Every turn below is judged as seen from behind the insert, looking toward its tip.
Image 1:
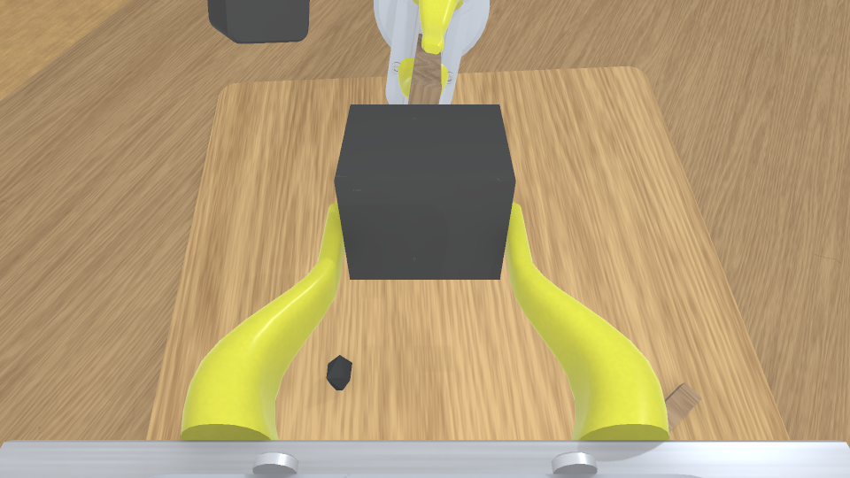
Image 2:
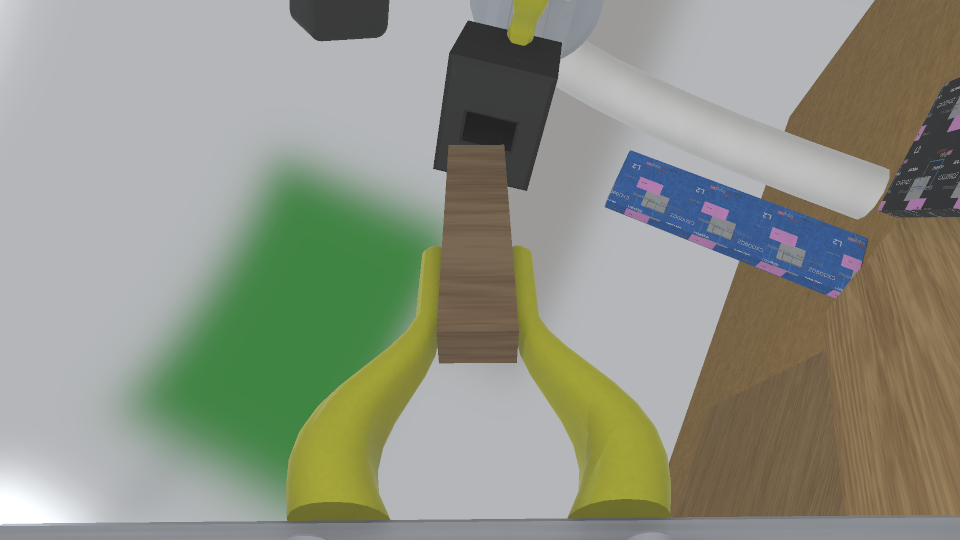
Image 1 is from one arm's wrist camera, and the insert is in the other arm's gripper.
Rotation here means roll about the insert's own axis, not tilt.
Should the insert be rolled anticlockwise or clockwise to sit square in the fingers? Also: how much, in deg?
0°
